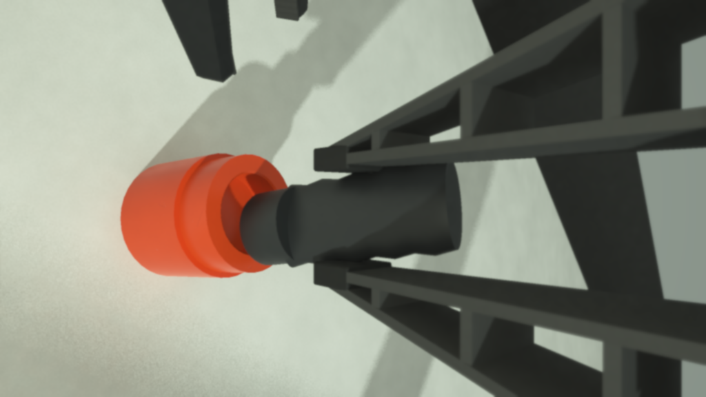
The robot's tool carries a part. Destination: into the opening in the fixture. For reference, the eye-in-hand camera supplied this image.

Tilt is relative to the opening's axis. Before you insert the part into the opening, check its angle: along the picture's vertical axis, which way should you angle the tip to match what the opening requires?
Up

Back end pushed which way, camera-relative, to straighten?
Toward the camera.

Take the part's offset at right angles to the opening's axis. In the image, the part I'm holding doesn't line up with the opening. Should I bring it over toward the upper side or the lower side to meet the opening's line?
upper

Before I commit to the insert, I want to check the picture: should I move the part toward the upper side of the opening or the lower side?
Move it toward the upper side in the picture.

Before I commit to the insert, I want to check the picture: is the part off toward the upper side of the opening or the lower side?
It's off toward the lower side in the picture.
